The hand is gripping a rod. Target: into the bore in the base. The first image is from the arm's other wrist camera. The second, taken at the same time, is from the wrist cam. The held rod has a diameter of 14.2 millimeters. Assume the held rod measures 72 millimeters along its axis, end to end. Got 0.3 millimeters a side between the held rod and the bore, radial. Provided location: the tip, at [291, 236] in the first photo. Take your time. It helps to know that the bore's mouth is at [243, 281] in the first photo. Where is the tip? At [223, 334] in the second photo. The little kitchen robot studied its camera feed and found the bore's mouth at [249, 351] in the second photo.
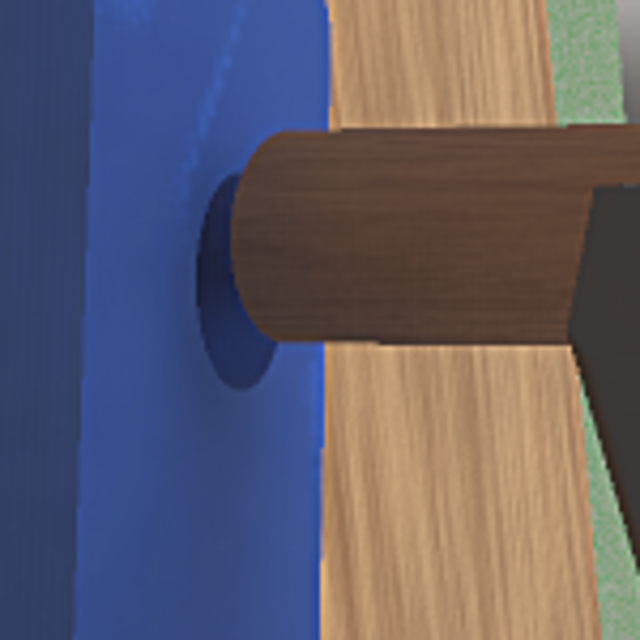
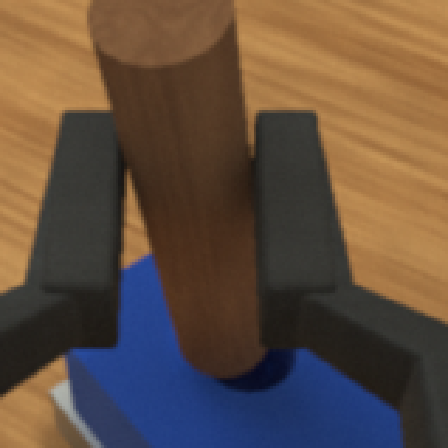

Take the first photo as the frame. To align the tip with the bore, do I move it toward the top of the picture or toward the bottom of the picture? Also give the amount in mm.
2.9 mm down
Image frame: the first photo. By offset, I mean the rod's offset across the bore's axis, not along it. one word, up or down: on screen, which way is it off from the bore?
up
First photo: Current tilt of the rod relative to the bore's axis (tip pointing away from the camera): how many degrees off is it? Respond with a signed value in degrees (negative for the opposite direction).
10
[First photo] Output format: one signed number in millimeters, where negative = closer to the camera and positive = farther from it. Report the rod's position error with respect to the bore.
-2.9
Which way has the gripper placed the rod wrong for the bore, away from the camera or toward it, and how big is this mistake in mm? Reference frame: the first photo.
Toward the camera, 2.9 mm.
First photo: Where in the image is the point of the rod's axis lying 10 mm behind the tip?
[430, 235]
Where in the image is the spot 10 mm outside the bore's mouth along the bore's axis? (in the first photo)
[388, 277]
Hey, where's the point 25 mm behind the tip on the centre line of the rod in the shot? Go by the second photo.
[207, 253]
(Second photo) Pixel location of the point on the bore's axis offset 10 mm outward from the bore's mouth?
[252, 315]
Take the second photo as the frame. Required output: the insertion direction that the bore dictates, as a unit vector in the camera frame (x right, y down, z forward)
[0.00, 0.70, 0.72]
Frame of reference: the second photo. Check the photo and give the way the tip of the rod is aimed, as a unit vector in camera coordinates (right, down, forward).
[0.11, 0.60, 0.79]
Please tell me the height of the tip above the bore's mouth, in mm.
4.5
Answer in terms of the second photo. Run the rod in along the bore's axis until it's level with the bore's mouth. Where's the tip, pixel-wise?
[222, 350]
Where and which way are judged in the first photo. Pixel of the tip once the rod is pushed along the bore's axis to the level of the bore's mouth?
[225, 238]
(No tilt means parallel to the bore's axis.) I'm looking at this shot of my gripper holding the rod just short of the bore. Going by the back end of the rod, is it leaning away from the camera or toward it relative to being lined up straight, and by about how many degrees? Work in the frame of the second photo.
Toward the camera, 8°
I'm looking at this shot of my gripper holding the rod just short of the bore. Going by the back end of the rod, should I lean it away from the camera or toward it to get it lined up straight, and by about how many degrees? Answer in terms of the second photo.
Away from the camera, 8°
